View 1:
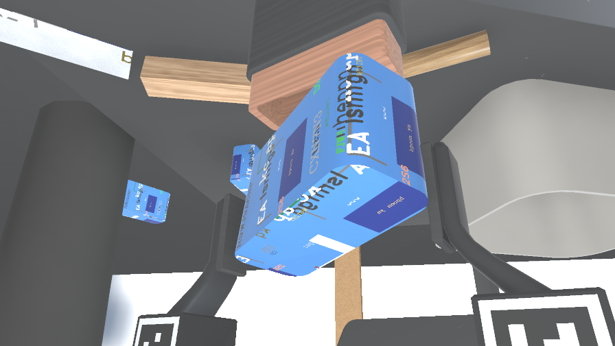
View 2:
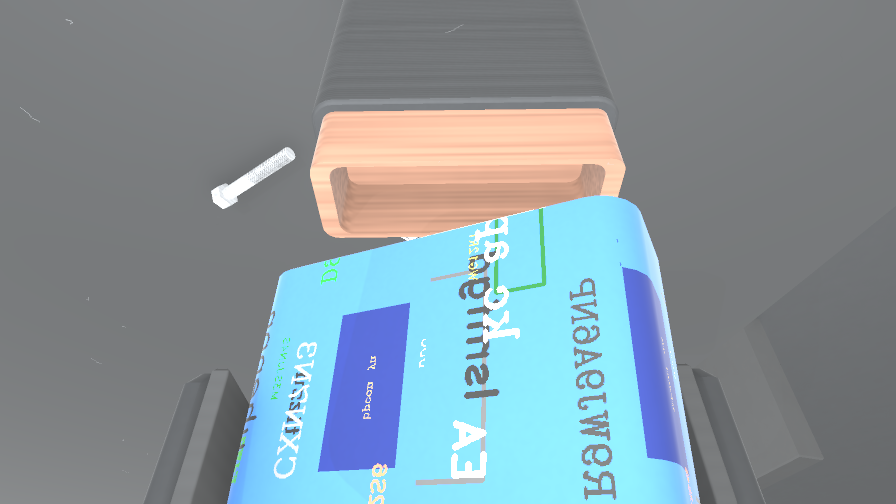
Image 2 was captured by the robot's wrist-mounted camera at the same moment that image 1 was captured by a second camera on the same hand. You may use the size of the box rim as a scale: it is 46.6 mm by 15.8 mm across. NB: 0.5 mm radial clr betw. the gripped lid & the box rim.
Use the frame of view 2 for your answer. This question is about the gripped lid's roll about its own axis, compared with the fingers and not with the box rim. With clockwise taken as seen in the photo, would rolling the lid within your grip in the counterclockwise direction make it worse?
Yes

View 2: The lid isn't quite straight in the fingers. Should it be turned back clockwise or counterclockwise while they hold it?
It should be turned back clockwise, 27 degrees.

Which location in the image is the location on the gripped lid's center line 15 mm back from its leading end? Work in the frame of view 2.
(452, 377)

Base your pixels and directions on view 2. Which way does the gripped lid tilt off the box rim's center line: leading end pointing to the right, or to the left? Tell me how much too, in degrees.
4 deg right

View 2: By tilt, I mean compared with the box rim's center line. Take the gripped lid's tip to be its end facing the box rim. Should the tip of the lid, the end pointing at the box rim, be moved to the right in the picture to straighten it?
No

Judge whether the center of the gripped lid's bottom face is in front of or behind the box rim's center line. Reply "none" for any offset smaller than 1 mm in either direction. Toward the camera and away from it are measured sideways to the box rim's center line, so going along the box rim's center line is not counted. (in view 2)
behind

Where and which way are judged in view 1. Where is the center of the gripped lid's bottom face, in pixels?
(323, 131)

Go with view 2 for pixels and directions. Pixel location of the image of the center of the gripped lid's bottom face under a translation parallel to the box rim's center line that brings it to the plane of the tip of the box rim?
(455, 210)

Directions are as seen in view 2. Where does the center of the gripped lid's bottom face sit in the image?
(457, 274)

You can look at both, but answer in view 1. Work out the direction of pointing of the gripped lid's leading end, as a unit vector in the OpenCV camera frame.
[0.07, -0.80, 0.60]

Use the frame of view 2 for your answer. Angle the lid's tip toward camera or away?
away

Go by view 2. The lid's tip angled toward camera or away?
toward

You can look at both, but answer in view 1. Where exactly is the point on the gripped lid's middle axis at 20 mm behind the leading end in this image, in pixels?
(319, 191)

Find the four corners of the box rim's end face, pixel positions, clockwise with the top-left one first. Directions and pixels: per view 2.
(306, 162), (628, 158), (606, 234), (325, 237)

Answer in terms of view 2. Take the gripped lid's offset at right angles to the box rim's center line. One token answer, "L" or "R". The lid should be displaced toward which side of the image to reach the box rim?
R

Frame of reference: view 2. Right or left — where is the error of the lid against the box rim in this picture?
Left

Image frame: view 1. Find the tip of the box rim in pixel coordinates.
(322, 98)

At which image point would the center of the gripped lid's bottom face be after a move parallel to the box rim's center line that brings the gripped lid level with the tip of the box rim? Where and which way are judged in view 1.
(323, 92)

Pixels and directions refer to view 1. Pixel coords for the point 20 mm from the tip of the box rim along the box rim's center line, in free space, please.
(322, 157)

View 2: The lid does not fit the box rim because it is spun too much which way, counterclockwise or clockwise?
counterclockwise

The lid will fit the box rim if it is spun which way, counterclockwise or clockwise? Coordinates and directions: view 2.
clockwise

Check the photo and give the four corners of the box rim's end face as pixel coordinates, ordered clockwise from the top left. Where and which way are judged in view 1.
(245, 108), (386, 53), (407, 87), (275, 132)

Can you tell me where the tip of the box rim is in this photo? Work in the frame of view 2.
(466, 200)
